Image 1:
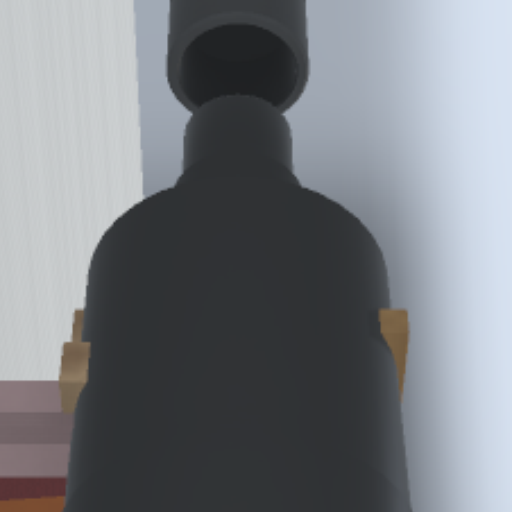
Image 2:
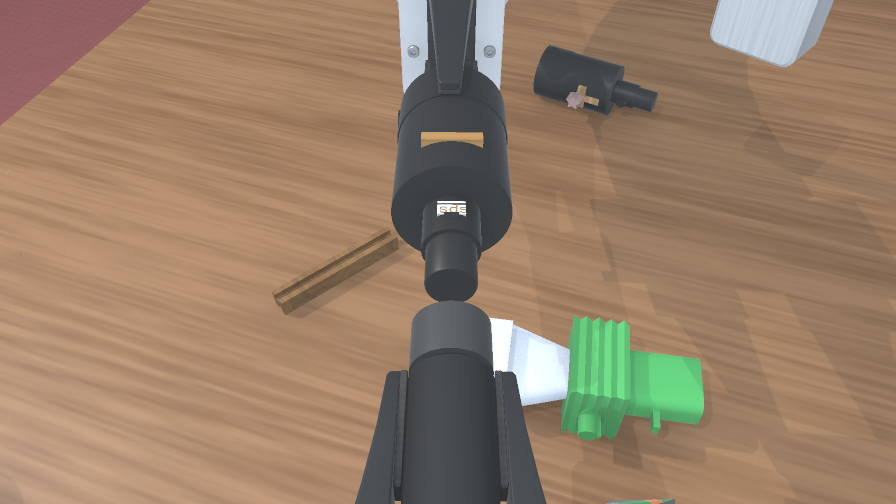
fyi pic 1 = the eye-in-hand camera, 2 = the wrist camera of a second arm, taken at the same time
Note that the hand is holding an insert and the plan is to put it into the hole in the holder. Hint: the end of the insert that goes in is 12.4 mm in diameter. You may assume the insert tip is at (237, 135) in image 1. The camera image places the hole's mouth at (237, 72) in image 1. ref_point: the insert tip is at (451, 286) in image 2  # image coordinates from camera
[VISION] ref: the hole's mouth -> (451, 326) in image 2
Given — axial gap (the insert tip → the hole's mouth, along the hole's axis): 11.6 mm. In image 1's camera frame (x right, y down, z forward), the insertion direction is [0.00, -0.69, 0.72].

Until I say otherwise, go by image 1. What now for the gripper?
It's lined up and straight, so slide it straight in.
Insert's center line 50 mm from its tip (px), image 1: (237, 483)
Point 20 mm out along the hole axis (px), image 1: (237, 182)
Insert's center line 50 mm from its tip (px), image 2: (452, 156)
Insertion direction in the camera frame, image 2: [-0.01, 0.70, -0.72]
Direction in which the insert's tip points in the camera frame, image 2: [-0.01, 0.69, -0.72]
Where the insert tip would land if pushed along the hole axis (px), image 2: (450, 326)
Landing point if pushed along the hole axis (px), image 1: (237, 73)
